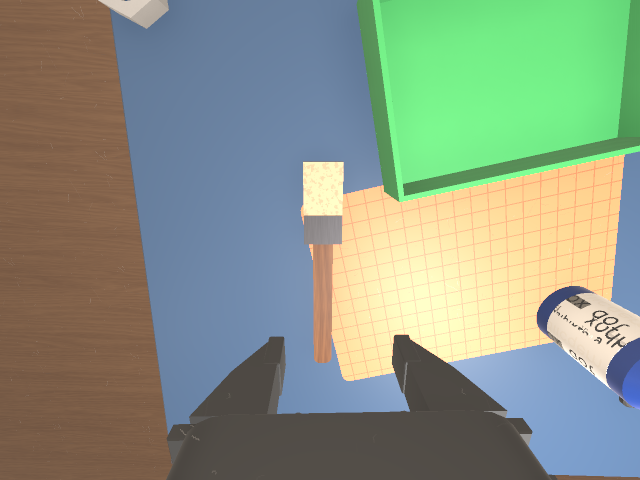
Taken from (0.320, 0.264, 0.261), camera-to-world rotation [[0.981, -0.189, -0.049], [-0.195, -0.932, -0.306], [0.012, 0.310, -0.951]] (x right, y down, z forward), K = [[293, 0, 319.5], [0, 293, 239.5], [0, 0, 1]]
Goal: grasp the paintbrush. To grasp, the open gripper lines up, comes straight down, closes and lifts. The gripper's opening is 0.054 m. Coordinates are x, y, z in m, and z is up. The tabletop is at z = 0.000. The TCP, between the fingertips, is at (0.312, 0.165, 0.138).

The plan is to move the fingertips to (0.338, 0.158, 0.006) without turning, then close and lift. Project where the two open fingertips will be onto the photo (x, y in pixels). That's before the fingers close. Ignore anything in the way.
(329, 257) and (386, 256)

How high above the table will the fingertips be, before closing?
0.006 m

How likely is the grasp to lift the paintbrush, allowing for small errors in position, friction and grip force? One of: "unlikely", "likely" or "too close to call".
unlikely

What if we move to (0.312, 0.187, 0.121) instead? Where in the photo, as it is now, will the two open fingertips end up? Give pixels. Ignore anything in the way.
(278, 297) and (379, 295)

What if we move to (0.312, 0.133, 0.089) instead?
(303, 342) and (380, 340)
